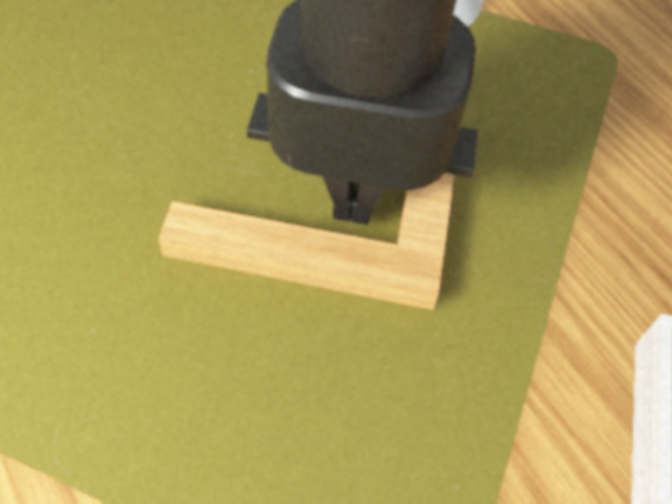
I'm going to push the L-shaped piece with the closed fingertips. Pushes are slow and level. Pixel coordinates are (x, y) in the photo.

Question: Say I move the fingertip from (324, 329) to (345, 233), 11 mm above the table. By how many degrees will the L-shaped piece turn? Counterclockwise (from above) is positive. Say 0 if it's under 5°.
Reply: 0
